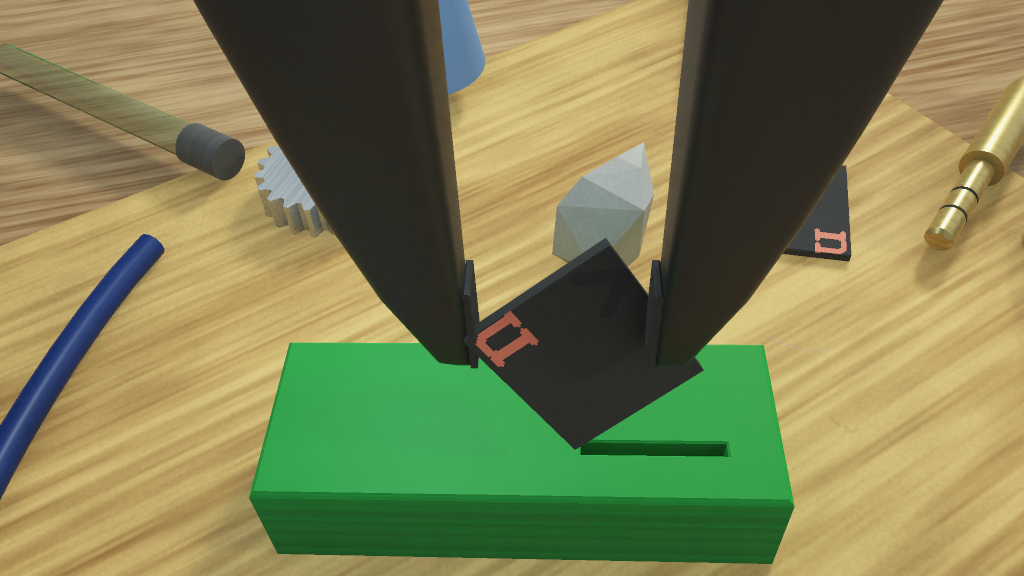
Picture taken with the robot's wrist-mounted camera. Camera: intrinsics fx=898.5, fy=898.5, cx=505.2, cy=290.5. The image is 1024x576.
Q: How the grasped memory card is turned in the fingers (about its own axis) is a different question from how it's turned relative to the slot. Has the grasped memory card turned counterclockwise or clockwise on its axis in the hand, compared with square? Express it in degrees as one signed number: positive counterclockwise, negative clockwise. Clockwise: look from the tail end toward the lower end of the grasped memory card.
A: 19

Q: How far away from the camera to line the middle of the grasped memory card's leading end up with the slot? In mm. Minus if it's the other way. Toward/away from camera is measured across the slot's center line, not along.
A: -0.1

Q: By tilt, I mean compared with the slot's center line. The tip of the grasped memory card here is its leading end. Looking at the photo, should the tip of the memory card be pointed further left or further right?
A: It should be pointed further left.

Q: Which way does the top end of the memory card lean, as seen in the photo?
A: Left

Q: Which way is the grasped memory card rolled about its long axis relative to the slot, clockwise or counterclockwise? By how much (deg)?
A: 19° counterclockwise

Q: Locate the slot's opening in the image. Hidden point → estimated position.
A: [653, 448]

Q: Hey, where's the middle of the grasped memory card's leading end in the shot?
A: [636, 406]

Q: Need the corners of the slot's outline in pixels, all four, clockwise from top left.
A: [580, 441], [726, 443], [728, 455], [580, 453]

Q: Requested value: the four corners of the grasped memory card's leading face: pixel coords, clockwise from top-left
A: [571, 440], [699, 361], [704, 371], [575, 450]

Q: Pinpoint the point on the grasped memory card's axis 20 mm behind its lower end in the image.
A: [576, 338]

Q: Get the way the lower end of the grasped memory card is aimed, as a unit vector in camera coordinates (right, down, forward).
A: [0.53, 0.57, 0.63]

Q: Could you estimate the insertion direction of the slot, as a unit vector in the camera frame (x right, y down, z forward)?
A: [0.05, 0.67, 0.74]

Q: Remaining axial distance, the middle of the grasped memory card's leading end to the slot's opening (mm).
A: 11.0 mm

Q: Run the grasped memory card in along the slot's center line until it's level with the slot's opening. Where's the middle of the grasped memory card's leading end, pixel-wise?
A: [632, 444]
